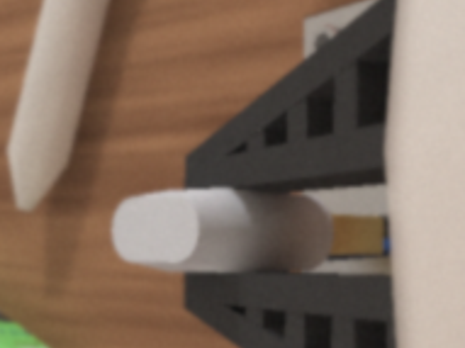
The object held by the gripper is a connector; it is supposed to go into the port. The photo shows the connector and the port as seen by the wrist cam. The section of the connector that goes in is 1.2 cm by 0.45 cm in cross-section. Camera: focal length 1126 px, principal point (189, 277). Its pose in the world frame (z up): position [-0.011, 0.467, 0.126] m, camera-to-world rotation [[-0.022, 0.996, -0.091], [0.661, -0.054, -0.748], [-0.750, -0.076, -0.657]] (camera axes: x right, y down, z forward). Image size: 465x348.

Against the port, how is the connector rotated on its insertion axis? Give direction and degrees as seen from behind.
Clockwise 4.0°
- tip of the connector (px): (343, 235)
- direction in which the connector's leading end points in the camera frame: [0.71, -0.01, 0.71]
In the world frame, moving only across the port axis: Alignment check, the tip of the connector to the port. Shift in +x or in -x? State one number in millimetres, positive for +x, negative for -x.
-0.1
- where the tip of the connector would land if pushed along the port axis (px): (363, 238)
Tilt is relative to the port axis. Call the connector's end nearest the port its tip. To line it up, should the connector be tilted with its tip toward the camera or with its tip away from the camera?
Tilt it 4.5° with its tip toward the camera.
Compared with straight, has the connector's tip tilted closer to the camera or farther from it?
Farther from the camera.
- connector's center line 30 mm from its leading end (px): (165, 229)
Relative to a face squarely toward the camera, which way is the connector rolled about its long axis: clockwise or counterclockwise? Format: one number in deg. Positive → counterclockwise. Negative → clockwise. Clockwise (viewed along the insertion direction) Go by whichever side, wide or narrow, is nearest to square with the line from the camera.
2.0
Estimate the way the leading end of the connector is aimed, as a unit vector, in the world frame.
[-0.09, -0.06, -0.99]
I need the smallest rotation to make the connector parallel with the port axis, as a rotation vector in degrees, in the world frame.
[4, -5, 0]
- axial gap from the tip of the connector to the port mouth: 3.7 mm
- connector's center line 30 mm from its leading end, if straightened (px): (153, 206)
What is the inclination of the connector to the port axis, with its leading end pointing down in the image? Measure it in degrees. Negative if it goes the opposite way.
-4.1
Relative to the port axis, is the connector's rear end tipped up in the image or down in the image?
down
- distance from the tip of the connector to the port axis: 0.1 mm
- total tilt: 6.1 deg
